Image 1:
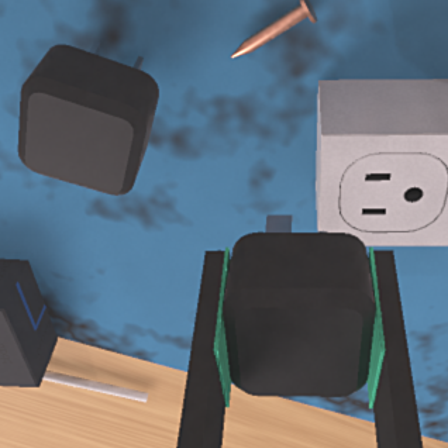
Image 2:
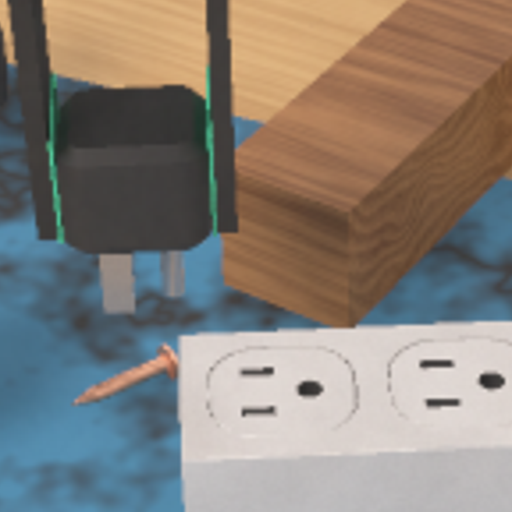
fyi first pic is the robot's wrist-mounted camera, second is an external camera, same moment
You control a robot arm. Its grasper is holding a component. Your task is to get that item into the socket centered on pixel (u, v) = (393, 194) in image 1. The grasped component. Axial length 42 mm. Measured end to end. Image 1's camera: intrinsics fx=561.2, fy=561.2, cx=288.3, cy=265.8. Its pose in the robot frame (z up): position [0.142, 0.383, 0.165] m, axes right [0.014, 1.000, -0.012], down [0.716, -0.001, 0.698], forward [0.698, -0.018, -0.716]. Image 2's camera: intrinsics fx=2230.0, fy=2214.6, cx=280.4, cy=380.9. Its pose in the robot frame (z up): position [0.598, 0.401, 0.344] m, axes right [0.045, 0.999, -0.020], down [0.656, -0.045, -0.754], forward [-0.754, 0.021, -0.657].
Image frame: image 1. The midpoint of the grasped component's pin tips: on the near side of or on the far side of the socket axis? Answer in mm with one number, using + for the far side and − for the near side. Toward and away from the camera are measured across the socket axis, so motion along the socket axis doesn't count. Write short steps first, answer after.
Image 1: tip at (299, 237), socket at (393, 194)
Image 2: tip at (145, 294), socket at (282, 390)
Let g be the gap along the axis, d the offset away from image 1's camera, and s the offset to the right in image 1
s ≈ -26.6 mm
In image 1 it looks 5.5 mm out along the axis: 0.62 g + 0.78 d + 0.1 s = 5.5
In image 2 it looks 20.7 mm out along the axis: 0.75 g - 0.65 d + 0.11 s = 20.7
Solving: g = 24.0 mm, d = -8.6 mm
Answer: -8.6
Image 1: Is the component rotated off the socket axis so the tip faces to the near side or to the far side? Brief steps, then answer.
If it were straight, the component would be seen about 41° from end-on
It's seen about 35° from end-on
Its tail end leans 41 - 35 = 6° to the near side, so its tip points to the far side
Answer: Far side
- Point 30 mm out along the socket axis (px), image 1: (407, 266)
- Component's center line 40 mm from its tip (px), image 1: (298, 349)
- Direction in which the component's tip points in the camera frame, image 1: [0.02, -0.61, 0.79]
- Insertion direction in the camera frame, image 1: [0.01, -0.70, 0.72]
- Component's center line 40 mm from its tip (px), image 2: (131, 123)
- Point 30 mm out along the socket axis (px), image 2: (279, 280)
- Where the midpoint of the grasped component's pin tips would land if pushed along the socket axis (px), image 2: (152, 381)
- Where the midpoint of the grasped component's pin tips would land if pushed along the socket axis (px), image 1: (299, 182)
